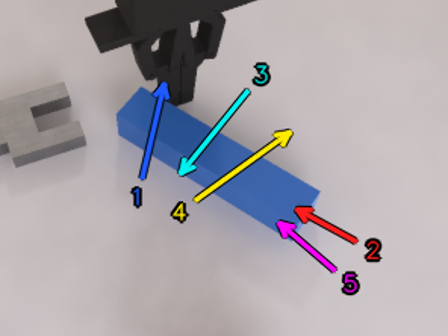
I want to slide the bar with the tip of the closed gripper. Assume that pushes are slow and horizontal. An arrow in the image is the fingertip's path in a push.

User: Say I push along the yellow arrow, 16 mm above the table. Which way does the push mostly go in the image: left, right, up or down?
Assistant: right

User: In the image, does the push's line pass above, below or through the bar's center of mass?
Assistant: Below it

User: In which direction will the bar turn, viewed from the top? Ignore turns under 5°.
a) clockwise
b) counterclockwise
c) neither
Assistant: b
